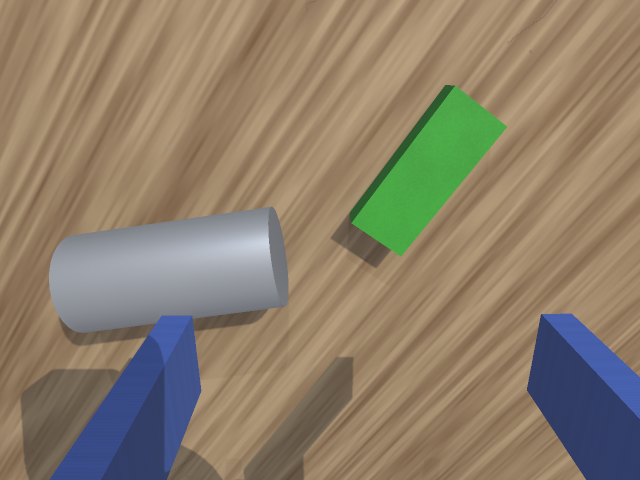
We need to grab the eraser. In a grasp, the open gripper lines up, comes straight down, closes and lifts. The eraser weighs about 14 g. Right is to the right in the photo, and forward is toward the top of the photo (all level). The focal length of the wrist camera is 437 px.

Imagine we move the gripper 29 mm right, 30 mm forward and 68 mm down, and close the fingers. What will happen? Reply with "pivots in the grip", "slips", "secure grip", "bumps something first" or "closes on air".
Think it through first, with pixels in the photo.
Open fingertips: [317, 175] and [539, 174]
Their height above the table: 6 mm
Way in: clear.
The fingers overlap it by 7 mm from their tips.
Width at the pads: 29 mm
Once gripped, the pads press on it head-on.
Weight: about 14 g
Center of mass: [422, 173], 1 mm horizontally from the middle of where it's gripped
The pads can hold that.
Answer: secure grip

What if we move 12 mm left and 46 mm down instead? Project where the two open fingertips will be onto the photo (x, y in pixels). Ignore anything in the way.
[199, 273] and [436, 272]
